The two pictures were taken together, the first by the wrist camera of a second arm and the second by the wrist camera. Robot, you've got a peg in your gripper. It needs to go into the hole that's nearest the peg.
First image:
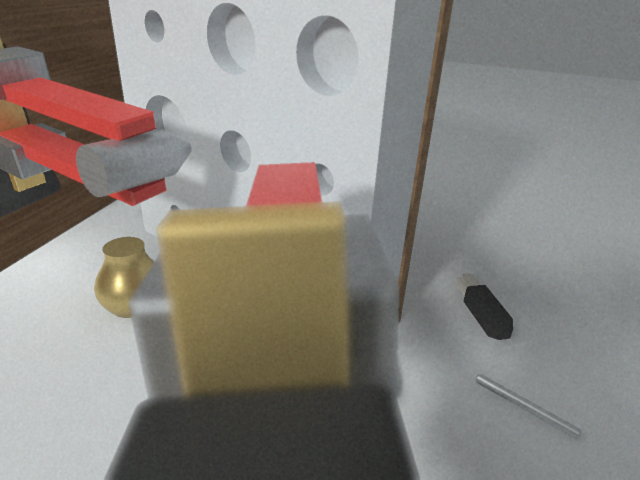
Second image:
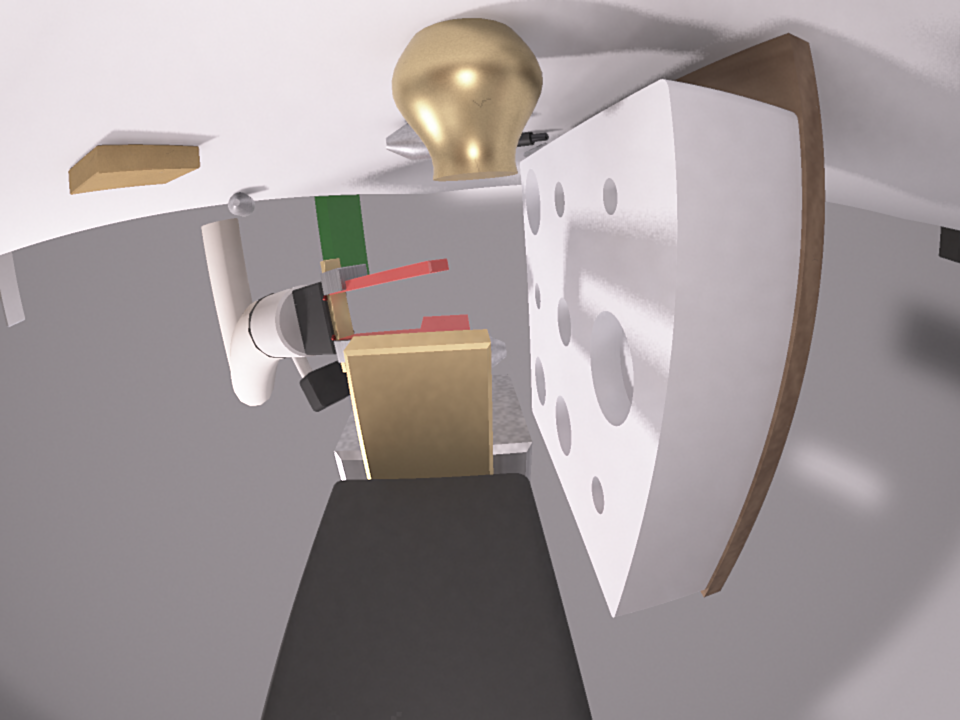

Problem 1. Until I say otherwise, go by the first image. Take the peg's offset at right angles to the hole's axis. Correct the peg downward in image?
Yes
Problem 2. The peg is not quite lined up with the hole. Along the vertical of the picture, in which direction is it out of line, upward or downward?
Upward
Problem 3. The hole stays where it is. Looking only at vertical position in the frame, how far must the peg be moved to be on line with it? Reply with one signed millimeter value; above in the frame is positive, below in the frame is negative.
-9.5 mm
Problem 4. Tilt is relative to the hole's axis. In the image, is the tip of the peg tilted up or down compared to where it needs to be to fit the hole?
down
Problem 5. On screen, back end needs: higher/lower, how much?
Lower, 2.8°
